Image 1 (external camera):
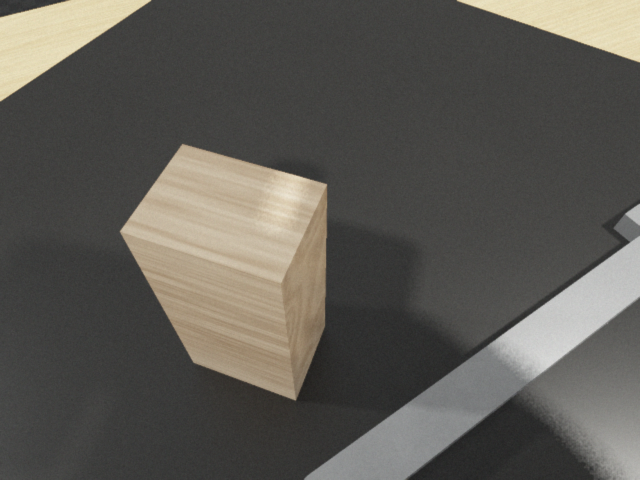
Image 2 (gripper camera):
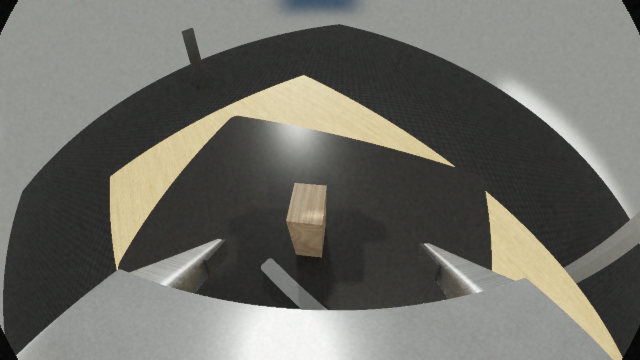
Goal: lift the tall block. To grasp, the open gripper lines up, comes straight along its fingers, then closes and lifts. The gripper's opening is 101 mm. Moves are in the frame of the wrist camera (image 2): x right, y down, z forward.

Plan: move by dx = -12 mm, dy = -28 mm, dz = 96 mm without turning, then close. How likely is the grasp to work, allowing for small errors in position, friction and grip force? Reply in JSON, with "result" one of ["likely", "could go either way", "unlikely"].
{"result": "could go either way"}
